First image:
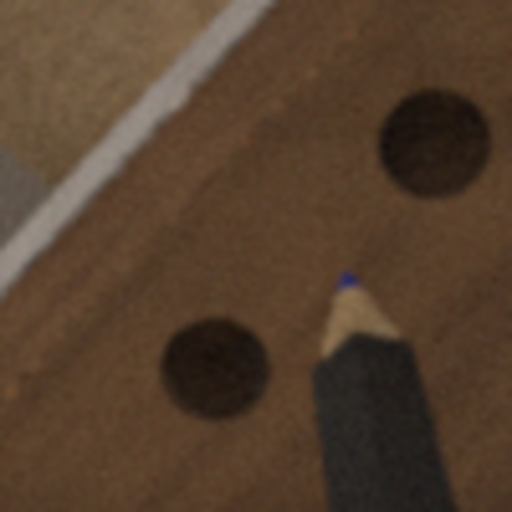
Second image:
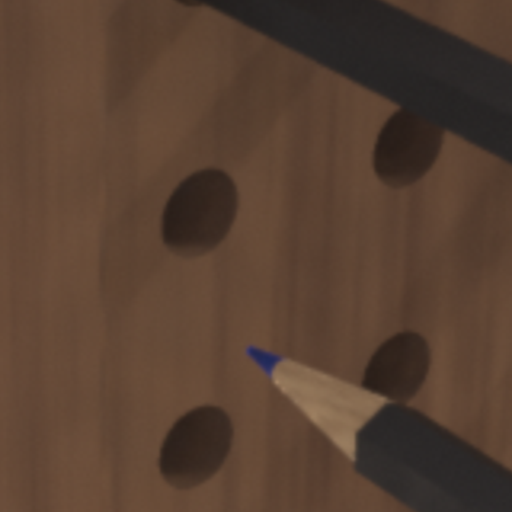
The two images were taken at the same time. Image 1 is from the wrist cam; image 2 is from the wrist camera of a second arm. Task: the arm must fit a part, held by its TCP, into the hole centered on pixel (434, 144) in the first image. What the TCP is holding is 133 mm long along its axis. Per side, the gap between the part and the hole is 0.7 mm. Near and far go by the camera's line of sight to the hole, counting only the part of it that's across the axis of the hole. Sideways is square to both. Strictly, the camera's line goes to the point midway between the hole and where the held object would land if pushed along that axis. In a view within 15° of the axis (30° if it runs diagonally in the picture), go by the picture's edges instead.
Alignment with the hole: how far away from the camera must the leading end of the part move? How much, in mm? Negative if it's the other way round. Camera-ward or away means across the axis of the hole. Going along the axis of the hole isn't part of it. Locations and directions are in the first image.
-6
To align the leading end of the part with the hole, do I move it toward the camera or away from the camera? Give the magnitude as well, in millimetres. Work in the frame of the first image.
Toward, 6 mm
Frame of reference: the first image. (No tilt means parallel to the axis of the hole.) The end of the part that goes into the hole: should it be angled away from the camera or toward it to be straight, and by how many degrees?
Away from the camera, 2°
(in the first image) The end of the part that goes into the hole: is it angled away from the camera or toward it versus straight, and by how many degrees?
Toward the camera, 2°
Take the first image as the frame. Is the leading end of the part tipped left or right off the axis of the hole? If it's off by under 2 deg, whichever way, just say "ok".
ok
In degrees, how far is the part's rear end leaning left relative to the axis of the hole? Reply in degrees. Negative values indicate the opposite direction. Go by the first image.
1
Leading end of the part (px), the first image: (347, 278)
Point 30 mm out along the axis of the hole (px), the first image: (484, 239)
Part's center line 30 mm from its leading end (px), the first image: (376, 421)
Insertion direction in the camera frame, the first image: [-0.01, -0.31, 0.95]
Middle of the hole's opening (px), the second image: (199, 213)
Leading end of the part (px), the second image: (249, 349)
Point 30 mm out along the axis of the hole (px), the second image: (371, 317)
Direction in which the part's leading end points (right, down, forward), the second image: [-0.59, -0.44, 0.68]
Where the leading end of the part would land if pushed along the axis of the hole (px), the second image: (200, 318)
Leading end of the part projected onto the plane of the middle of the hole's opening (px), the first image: (339, 248)
